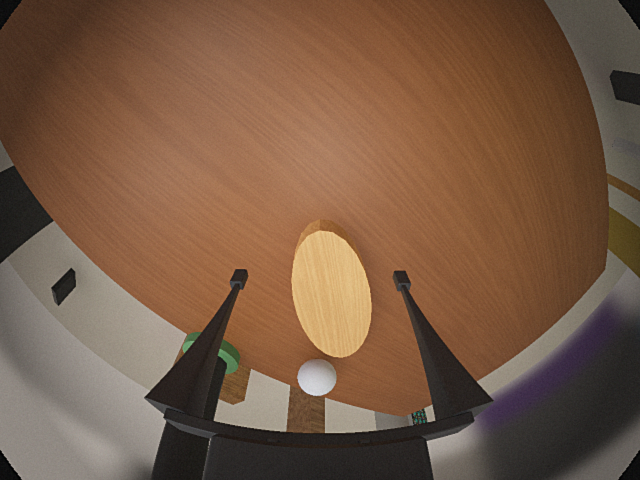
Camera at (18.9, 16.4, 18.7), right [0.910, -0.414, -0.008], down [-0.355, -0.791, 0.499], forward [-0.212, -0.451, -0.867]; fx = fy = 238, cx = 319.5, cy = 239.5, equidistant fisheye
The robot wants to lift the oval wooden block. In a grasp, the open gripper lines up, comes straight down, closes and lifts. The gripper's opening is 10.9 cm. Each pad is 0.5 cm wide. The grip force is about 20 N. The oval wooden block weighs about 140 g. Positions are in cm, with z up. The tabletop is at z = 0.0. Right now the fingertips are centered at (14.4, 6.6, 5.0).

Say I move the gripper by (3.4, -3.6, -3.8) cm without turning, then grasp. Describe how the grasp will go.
A finger hits the oval wooden block on the way in.

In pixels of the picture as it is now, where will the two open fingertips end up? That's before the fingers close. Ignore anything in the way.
(311, 264) and (425, 263)
